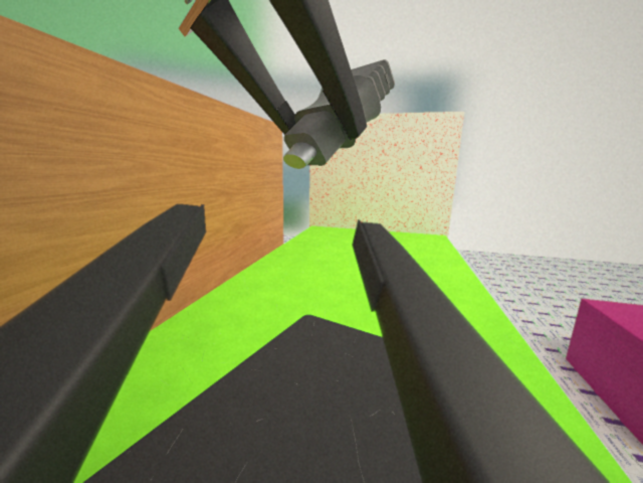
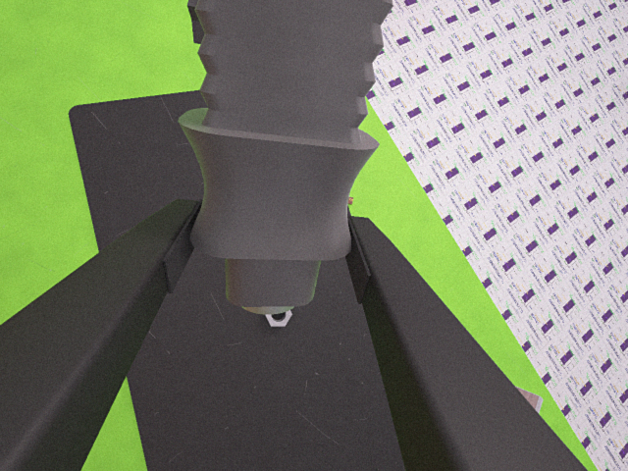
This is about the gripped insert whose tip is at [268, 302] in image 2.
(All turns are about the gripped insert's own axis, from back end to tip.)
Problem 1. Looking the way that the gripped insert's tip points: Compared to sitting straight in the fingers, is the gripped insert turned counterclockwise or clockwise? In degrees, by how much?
counterclockwise, 4.9 deg

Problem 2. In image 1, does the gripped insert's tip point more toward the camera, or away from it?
toward

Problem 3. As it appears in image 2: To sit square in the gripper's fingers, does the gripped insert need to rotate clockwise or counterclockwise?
clockwise

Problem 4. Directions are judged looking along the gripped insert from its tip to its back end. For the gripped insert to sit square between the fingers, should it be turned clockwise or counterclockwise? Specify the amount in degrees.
counterclockwise, 4.9 deg

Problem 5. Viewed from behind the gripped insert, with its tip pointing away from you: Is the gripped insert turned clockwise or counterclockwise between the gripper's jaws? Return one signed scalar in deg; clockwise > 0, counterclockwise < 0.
-4.9
